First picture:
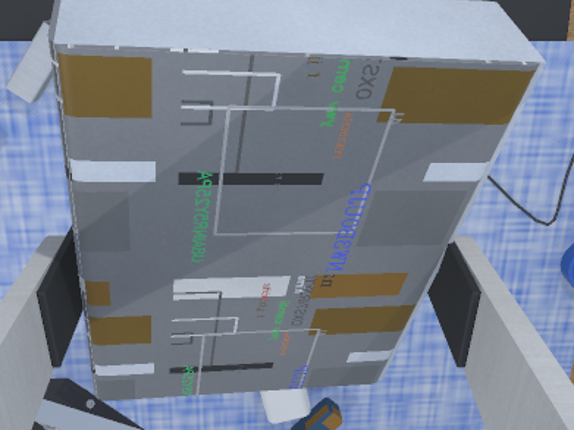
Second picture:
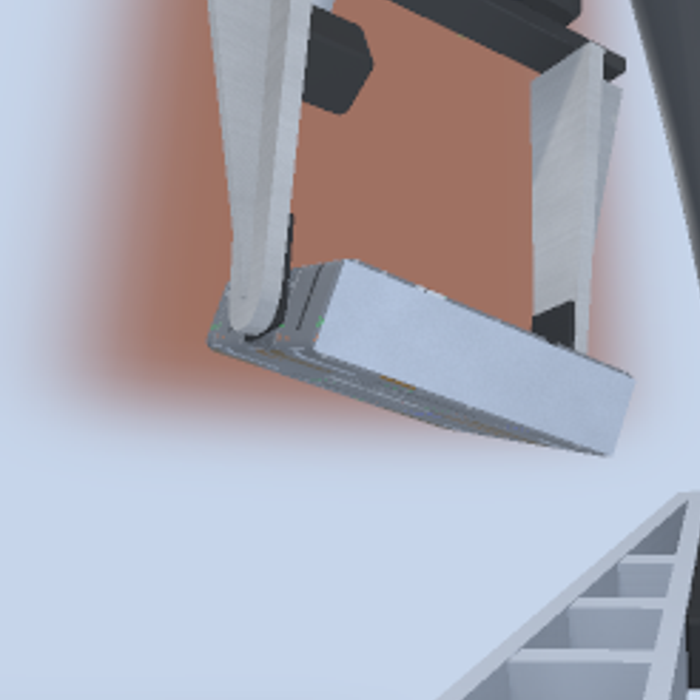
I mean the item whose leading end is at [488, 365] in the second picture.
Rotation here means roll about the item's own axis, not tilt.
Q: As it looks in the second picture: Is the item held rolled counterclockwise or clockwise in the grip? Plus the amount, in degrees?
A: clockwise, 7.8°

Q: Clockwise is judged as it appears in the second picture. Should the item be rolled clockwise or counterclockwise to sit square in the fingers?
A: counterclockwise

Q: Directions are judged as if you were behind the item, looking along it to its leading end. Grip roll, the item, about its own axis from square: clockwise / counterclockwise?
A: counterclockwise

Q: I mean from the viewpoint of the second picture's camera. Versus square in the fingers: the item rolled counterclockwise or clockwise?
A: clockwise

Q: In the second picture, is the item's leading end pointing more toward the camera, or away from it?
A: toward
